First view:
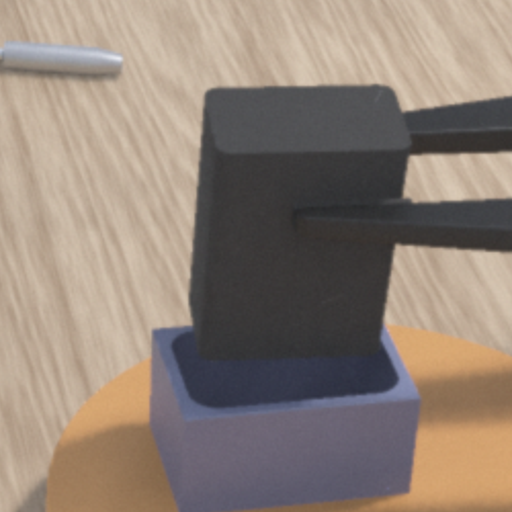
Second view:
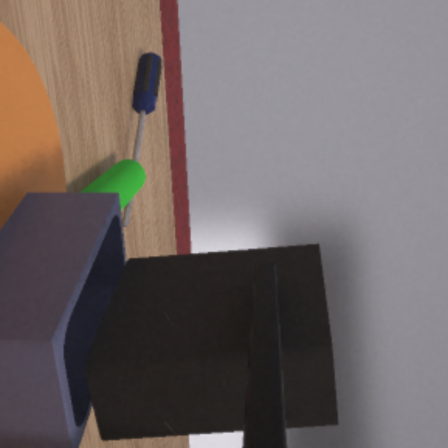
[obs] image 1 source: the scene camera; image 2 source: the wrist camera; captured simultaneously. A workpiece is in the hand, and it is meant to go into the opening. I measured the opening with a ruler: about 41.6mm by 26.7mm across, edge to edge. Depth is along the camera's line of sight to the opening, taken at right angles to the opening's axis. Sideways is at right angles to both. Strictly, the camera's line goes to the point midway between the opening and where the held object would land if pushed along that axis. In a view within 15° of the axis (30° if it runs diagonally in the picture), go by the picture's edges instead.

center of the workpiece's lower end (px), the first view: (283, 324)
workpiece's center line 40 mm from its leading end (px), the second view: (292, 327)

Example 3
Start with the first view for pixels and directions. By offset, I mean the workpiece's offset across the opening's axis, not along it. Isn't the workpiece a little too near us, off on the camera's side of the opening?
No

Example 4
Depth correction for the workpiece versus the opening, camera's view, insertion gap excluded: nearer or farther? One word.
nearer
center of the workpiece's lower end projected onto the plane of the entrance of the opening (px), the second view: (102, 339)
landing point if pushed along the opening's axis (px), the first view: (281, 339)

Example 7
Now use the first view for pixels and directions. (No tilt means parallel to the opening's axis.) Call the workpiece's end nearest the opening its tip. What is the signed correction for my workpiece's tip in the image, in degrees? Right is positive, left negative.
2°

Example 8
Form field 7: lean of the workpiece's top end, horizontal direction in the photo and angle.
Right, 2°
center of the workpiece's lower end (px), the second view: (117, 339)

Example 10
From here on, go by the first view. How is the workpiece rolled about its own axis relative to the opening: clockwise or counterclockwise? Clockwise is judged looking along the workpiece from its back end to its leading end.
clockwise
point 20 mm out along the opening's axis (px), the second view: (189, 309)
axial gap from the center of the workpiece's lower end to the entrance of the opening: 3 mm
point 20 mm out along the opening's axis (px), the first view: (290, 273)

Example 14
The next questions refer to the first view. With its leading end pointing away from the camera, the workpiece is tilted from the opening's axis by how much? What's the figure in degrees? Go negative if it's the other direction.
+6

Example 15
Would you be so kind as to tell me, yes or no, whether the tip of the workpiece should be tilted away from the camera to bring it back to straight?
No
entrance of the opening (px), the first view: (284, 361)
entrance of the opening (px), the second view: (100, 309)
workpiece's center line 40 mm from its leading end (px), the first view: (302, 154)
